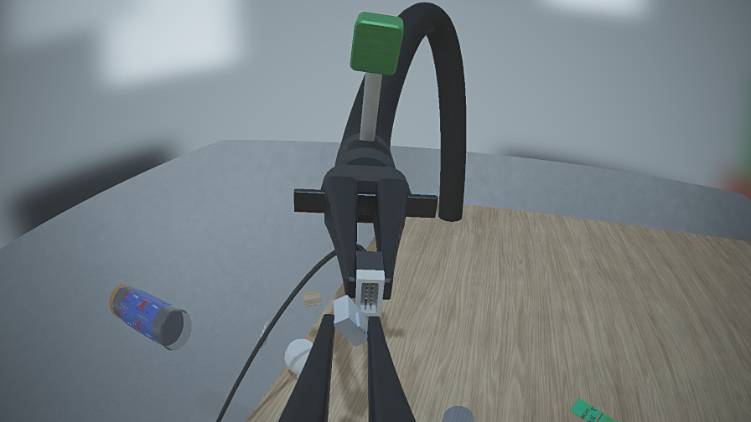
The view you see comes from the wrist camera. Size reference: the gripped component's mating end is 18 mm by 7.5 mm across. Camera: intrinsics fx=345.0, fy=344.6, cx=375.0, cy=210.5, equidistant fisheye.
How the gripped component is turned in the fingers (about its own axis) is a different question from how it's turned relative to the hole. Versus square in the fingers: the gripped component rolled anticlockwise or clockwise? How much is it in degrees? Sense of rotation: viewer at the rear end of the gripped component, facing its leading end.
anticlockwise, 32°

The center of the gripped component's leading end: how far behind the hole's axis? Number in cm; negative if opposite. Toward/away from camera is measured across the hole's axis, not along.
0.31

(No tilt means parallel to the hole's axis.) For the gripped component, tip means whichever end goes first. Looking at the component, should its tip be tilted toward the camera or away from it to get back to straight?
away

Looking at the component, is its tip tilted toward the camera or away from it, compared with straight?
toward

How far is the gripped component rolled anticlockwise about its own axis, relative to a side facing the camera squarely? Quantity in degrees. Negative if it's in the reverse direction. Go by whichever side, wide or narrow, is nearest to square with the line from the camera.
27

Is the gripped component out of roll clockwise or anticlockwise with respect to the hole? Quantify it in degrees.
anticlockwise, 32°

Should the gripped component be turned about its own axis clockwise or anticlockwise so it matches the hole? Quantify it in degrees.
clockwise, 32°

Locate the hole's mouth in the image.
(369, 298)

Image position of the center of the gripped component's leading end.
(350, 308)

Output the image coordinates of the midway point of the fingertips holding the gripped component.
(351, 323)

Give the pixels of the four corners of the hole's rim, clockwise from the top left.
(361, 282), (379, 283), (376, 313), (359, 312)

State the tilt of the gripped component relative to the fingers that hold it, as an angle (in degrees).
8°

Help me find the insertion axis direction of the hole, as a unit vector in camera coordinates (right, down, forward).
[-0.04, -0.43, 0.90]

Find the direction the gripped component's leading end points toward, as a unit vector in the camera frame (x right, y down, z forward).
[-0.12, -0.52, 0.84]

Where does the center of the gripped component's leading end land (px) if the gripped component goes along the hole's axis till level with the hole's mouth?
(350, 303)

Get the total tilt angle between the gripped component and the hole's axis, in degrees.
8°
